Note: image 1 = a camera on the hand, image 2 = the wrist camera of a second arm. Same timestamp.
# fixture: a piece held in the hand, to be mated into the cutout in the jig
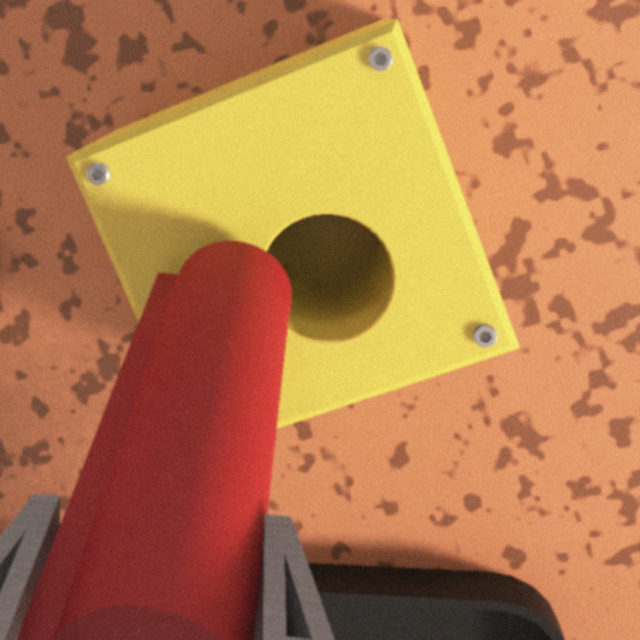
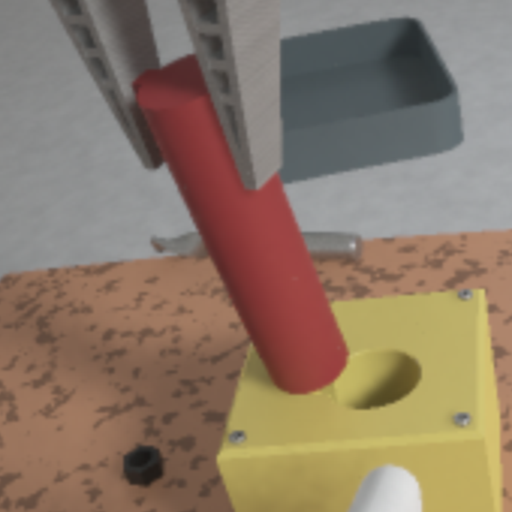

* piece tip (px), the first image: (233, 292)
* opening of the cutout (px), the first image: (326, 278)
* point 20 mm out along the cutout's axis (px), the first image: (325, 308)
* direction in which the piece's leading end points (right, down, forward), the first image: [0.13, -0.42, 0.90]
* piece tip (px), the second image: (309, 362)
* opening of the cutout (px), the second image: (372, 377)
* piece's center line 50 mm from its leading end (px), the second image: (247, 226)
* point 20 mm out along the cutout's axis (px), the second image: (360, 316)
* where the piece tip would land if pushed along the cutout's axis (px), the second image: (311, 372)
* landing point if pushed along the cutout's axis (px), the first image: (234, 288)

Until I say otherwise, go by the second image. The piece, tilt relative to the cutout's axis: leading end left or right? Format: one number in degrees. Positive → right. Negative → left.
7.3

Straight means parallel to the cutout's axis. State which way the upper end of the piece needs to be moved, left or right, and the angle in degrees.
Right, 7.3 degrees

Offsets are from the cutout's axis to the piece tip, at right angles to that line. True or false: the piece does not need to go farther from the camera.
True

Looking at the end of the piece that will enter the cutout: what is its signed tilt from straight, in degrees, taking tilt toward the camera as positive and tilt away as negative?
-9.5°

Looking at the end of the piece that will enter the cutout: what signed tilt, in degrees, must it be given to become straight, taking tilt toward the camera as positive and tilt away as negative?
9.5°

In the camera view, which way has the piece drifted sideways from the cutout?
To the left

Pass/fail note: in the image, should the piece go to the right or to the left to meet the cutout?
To the right

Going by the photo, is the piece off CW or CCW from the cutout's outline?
It's off 26.7° CW.

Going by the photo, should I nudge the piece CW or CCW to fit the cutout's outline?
Nudge it 26.7° CCW.

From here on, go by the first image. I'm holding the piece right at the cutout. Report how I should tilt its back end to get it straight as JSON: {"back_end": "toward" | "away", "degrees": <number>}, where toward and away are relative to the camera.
{"back_end": "toward", "degrees": 11.7}

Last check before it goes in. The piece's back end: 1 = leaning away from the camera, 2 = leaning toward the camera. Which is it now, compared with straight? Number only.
1
